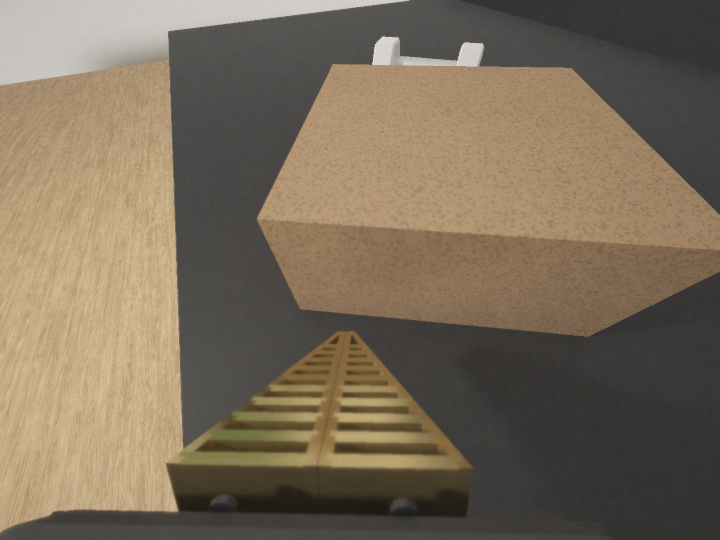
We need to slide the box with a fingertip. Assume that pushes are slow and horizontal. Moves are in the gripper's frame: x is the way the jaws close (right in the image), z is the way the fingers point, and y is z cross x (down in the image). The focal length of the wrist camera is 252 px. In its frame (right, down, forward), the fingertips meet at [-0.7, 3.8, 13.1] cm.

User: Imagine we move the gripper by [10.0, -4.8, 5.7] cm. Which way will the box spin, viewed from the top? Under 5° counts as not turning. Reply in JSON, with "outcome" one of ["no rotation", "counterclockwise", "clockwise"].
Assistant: {"outcome": "counterclockwise"}

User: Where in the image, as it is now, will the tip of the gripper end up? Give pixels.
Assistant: [497, 236]

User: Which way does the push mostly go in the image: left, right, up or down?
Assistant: right
